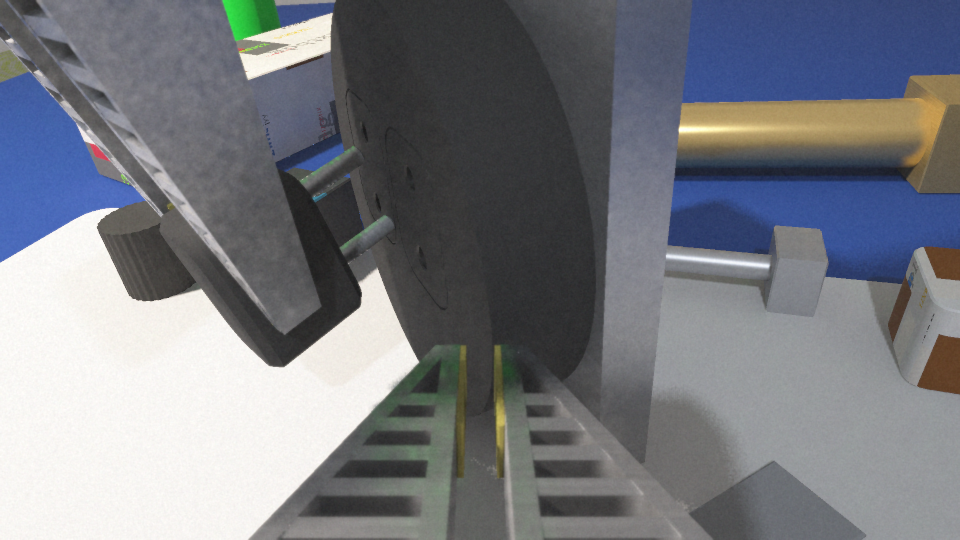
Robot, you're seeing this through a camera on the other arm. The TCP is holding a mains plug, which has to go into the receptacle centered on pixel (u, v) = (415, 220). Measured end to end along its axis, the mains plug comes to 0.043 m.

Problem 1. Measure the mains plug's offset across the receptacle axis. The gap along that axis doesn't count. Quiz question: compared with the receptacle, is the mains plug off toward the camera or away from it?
Away from it
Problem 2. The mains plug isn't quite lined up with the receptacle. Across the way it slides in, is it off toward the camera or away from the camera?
away
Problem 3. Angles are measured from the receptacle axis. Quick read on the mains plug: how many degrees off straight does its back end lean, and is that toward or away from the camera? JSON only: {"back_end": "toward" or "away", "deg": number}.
{"back_end": "toward", "deg": 10}
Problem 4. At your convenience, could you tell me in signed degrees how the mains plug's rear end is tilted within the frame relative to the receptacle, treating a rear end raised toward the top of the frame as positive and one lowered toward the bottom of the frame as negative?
-19°
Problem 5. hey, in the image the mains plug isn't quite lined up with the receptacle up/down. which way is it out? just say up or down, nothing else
up
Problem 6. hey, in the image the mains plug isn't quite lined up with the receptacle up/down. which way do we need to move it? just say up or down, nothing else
down
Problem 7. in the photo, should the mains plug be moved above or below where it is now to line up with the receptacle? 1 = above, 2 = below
2
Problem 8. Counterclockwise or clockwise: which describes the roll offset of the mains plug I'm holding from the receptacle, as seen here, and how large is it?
Counterclockwise, 2°.
